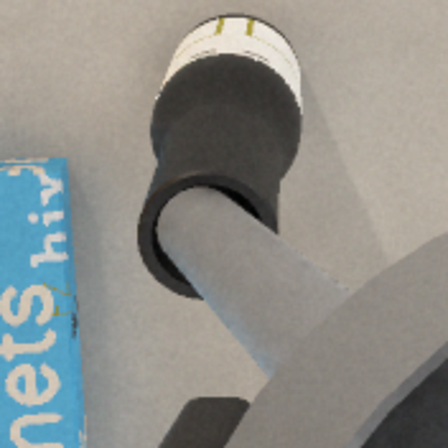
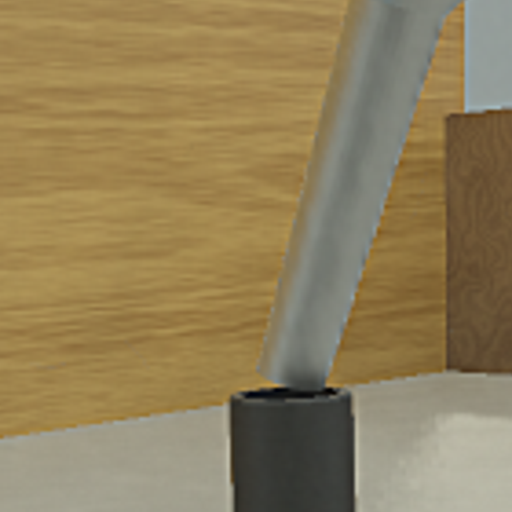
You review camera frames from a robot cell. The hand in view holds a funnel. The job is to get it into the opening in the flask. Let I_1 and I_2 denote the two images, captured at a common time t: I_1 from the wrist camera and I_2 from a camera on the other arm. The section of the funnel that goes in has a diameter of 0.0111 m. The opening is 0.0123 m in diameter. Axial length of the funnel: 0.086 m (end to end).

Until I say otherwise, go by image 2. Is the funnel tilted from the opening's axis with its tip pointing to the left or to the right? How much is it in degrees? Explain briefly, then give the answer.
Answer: Tip at (290, 377)
30 mm back along its center line: (358, 140)
If it were straight, that would be at (283, 130)
The difference has a component of 74.3 px to the right
At about 8.45 px/mm, that's 74.3 / 8.45 = 8.8 mm
Its back end leans asin(8.8 / 30) = 17° that way, so its tip points to the left
So: 17° left
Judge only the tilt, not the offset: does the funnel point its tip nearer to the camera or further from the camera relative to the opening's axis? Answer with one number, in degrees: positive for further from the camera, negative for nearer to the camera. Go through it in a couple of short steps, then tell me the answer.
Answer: If it were straight, the funnel would be seen about 84° from end-on
It's seen about 73° from end-on
Its back end leans 84 - 73 = 11° nearer to the camera, so its tip points further from the camera
So: 11
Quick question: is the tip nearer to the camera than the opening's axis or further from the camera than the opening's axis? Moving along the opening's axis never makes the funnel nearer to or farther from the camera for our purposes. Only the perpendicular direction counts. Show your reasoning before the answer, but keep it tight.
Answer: Image 2: tip at (290, 377), opening at (290, 393)
Image 1: tip at (197, 225), opening at (208, 236)
Let g be the gap along the axis, d the offset away from image 2's camera, and s the offset to the right in image 2
s ≈ 0.1 mm
In image 2 it looks 2.0 mm out along the axis: 0.99 g + 0.12 d = 2.0
In image 1 it looks -1.0 mm out along the axis: 0.32 g - 0.71 d - 0.63 s = -1.0
Solving: g = 1.8 mm, d = 2.1 mm
So: Further
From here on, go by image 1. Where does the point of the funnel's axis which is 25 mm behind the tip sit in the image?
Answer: (276, 301)
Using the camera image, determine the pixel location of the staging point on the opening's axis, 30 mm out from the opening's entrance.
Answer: (190, 339)
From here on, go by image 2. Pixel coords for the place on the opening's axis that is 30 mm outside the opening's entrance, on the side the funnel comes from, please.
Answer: (282, 144)
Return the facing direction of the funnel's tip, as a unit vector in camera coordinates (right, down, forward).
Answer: [-0.23, 0.89, 0.40]
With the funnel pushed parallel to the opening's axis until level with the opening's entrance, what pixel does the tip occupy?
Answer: (291, 391)
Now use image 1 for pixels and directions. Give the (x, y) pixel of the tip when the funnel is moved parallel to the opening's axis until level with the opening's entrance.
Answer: (198, 220)
